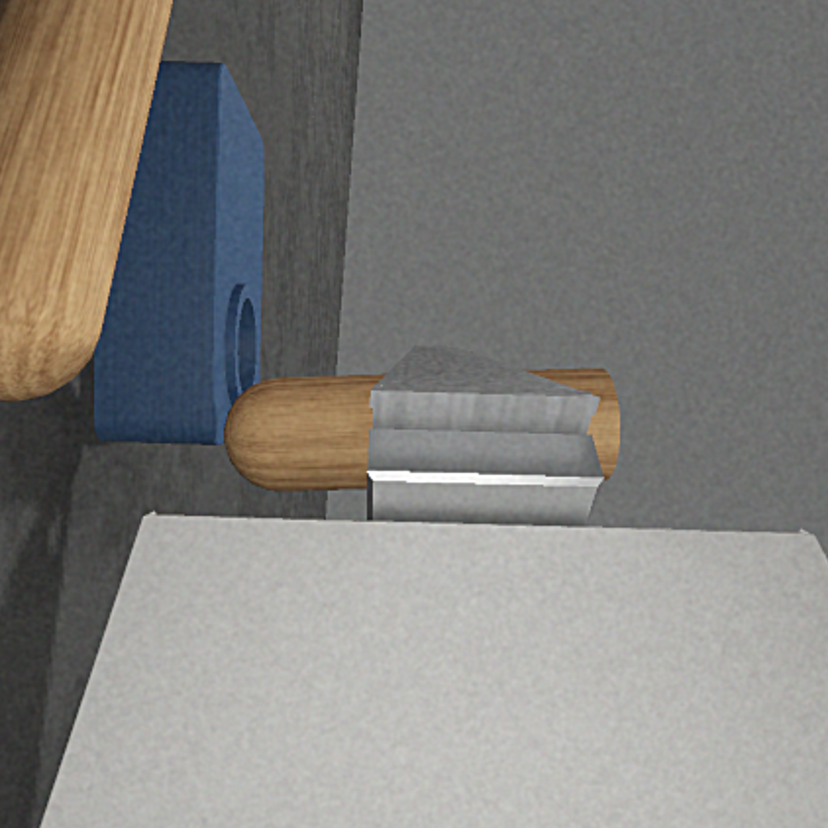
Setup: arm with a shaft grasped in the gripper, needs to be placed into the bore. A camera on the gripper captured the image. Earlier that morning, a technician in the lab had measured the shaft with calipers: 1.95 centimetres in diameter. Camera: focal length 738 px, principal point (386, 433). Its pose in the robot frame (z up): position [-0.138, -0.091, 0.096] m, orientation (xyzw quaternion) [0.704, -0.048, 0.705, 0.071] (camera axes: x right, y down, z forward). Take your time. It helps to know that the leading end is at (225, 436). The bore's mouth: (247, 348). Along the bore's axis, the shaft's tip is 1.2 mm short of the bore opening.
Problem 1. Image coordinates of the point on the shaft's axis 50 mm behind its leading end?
(518, 427)

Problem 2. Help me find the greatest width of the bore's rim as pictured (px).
99 px

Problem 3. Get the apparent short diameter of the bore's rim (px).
18 px

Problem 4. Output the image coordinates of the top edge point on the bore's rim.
(248, 298)

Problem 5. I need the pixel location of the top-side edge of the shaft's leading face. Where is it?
(225, 425)

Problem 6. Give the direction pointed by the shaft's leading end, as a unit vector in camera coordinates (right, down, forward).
[-1.00, 0.03, -0.03]

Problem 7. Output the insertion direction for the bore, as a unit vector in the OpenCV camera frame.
[-1.00, -0.03, -0.01]

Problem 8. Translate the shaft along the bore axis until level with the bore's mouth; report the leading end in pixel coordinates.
(218, 436)

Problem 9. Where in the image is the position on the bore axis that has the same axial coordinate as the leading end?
(253, 348)

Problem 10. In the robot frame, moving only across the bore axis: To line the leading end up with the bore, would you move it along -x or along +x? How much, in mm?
+x, 26.6 mm

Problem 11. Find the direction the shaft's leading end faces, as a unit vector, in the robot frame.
[-0.03, -0.06, -1.00]

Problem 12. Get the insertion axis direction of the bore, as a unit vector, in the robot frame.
[0.00, 0.00, -1.00]

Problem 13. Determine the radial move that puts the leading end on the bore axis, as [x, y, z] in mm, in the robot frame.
[26.6, 13.4, 0.0]

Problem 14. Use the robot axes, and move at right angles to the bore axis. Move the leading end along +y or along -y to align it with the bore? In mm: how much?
+y, 13.4 mm

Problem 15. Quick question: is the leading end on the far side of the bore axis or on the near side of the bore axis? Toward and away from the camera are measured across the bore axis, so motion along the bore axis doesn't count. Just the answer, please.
near side

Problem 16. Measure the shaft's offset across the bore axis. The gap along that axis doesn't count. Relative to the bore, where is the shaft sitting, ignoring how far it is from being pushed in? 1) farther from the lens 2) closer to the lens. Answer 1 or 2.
2

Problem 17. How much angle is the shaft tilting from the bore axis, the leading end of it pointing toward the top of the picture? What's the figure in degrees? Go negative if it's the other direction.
-4

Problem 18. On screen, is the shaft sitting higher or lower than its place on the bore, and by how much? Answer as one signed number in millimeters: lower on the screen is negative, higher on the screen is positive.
-16.4 mm

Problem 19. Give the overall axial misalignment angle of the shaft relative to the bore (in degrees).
4°
